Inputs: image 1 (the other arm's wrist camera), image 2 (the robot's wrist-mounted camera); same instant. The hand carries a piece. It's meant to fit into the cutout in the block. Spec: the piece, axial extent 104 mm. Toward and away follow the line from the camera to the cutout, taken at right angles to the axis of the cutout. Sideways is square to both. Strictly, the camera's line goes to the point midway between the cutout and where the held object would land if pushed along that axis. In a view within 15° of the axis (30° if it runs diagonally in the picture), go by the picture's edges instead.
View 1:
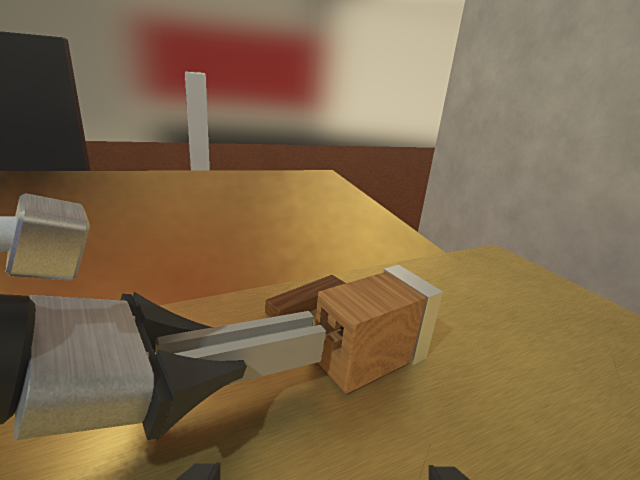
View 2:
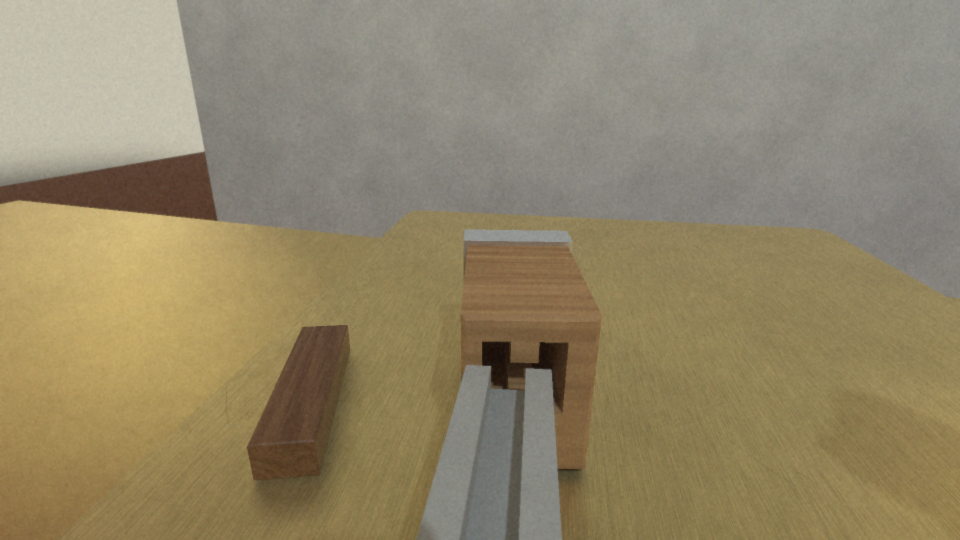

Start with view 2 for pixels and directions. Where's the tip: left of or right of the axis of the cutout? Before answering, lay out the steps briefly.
Tip at (507, 402), cutout at (523, 378)
Gap along the axis ≈ 8.4 mm
Pushed straight in, it lands at (506, 386)
Its miss has a component of 17.5 px left
Scale that way ≈ 3.11 px/mm
Offset = 17.5 / 3.11 = 5.6 mm
So: left
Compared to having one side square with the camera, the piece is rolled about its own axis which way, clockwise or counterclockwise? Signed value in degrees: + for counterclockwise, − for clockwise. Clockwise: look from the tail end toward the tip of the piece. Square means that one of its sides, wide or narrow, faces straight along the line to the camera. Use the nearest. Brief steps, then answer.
Across its tip, its midline runs from (470, 400) to (545, 405)
Square to the camera, that would run from (470, 397) to (545, 407)
So it's rolled about 4° counterclockwise
So: 4
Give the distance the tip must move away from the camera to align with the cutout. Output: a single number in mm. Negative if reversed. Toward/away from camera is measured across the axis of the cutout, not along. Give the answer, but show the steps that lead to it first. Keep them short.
View 2: tip at (507, 402), cutout at (523, 378)
View 1: tip at (316, 335), cutout at (330, 332)
Let g be the gap along the axis, d the offset away from view 2's camera, and s the offset to the right in view 2
s ≈ -5.6 mm
In view 2 it looks 6.5 mm out along the axis: 0.56 g + 0.83 d + 0.03 s = 6.5
In view 1 it looks 10.2 mm out along the axis: 0.86 g + 0.31 d - 0.39 s = 10.2
Solving: g = 8.5 mm, d = 2.3 mm
So: -2.3
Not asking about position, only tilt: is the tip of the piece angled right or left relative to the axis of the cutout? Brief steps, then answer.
Tip at (507, 402)
30 mm back along its center line: (501, 468)
If it were straight, that would be at (513, 477)
The difference has a component of 10.9 px left
At about 4.01 px/mm, that's 10.9 / 4.01 = 2.7 mm
Its tail end leans asin(2.7 / 30) = 5° that way, so its tip points right
So: right
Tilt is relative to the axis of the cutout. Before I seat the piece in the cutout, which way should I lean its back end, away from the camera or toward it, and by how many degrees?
Away from the camera, by 5 degrees.
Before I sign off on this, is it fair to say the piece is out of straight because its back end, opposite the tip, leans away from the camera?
No
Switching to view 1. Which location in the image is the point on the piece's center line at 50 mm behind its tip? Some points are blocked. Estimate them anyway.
(248, 349)
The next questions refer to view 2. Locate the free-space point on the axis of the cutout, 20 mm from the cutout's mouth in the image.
(528, 419)
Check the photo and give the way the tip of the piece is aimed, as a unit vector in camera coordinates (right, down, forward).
[0.11, -0.28, 0.95]
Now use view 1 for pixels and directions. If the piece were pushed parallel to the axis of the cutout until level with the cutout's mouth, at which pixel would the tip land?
(325, 331)
